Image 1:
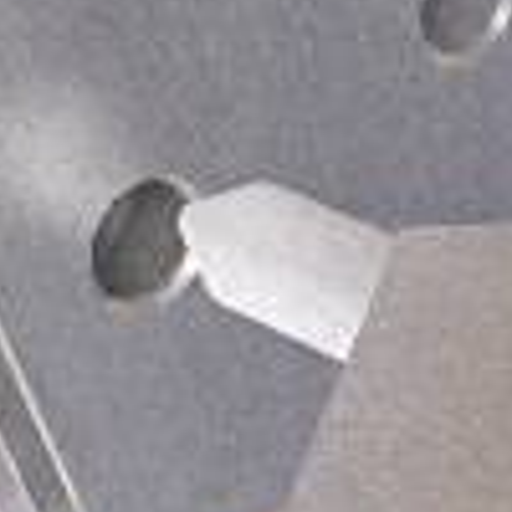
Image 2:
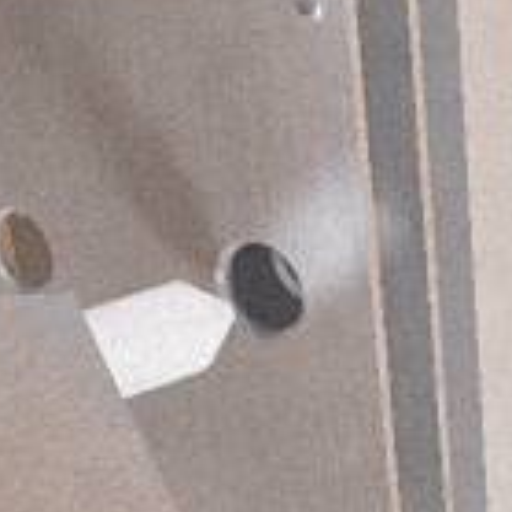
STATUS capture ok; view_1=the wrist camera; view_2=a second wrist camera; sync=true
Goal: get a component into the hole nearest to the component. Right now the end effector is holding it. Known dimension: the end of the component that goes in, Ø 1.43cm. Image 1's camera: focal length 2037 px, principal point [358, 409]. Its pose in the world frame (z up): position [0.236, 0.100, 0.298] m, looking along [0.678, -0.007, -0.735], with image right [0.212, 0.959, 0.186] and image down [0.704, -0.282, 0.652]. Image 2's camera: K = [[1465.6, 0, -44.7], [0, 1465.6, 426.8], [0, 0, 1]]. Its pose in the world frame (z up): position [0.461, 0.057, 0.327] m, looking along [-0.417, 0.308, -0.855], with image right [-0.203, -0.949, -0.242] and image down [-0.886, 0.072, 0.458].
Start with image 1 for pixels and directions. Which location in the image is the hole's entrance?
[149, 245]
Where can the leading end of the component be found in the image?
[189, 217]
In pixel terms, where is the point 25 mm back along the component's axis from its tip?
[365, 296]
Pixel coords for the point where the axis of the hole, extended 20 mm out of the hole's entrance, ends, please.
[265, 308]
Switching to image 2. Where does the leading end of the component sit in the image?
[225, 313]
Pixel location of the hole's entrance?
[259, 290]
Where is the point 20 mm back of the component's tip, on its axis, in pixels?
[127, 346]
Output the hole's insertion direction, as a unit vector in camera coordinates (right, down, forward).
[0.73, -0.42, 0.54]
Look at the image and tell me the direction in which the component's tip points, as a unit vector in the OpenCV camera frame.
[0.82, -0.29, 0.49]
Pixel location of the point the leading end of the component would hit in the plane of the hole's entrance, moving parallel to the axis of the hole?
[240, 304]
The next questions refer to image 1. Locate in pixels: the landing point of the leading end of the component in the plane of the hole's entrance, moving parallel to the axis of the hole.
[168, 206]
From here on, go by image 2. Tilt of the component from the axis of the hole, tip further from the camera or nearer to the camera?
Nearer
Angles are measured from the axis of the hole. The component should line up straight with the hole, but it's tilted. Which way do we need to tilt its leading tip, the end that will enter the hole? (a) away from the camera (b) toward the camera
a
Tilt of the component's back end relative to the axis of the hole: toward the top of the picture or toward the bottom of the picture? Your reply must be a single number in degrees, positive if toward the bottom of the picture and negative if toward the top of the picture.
-9
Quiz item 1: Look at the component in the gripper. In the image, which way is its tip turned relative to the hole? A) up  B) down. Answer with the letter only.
B
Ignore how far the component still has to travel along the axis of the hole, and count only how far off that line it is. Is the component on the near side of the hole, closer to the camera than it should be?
No
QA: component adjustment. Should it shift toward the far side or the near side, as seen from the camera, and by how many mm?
Near side, 5.0 mm
